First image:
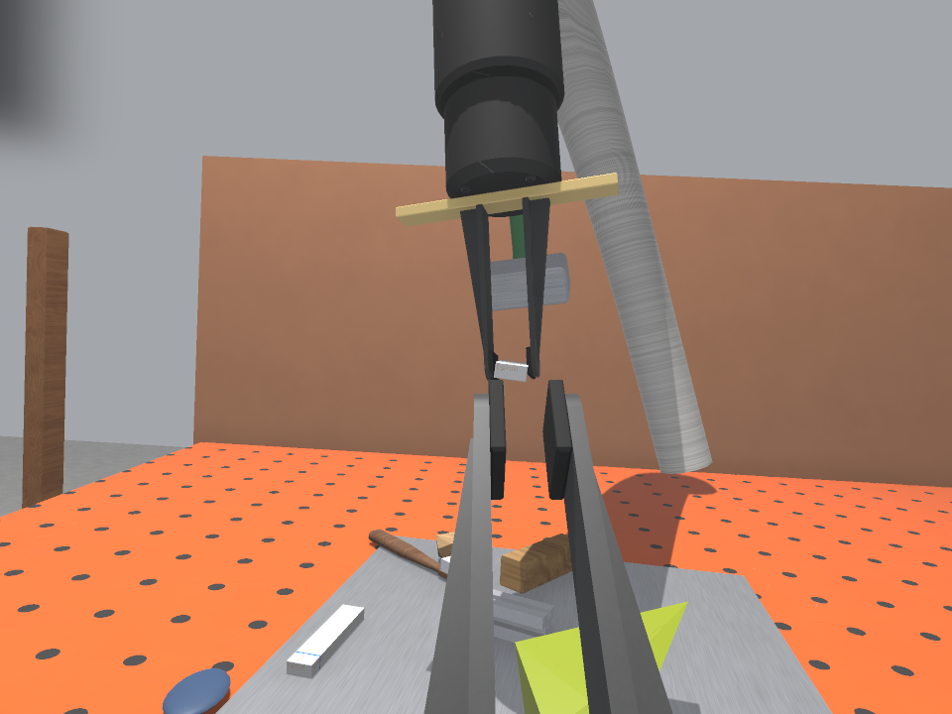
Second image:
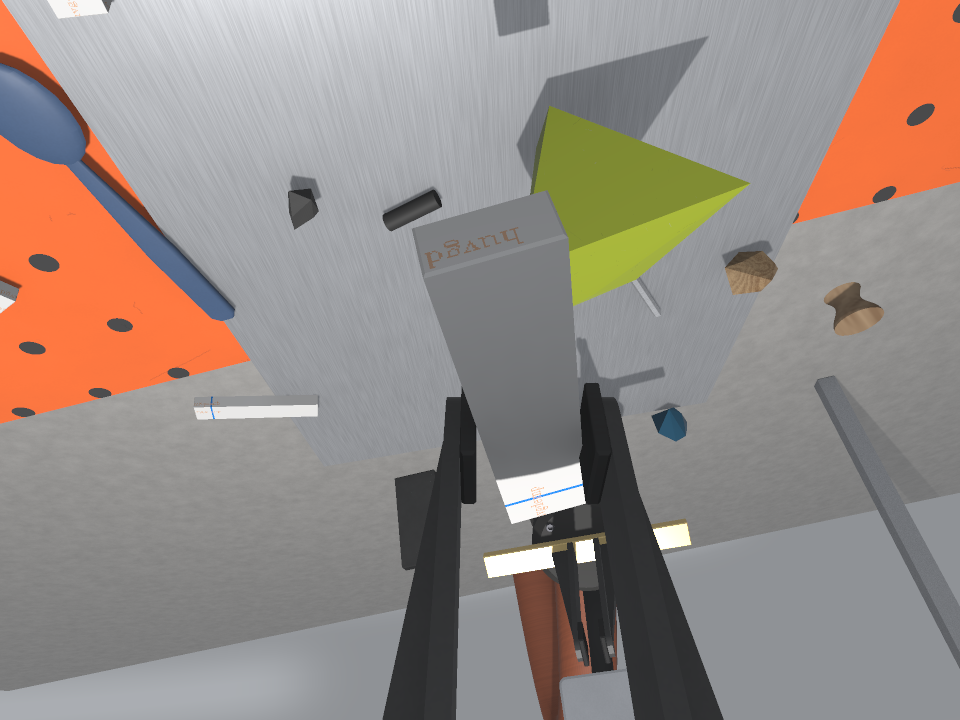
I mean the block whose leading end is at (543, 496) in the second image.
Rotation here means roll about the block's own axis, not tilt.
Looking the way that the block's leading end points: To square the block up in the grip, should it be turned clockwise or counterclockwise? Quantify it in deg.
Clockwise, 13°
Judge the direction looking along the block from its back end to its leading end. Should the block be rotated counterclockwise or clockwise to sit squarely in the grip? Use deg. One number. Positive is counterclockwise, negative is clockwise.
-13
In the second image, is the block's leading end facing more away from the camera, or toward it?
Away
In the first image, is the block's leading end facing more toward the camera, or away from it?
Toward
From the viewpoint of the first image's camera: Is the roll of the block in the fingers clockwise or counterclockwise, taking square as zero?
Clockwise
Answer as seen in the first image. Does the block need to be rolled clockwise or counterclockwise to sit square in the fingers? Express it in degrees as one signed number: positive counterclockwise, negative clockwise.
13
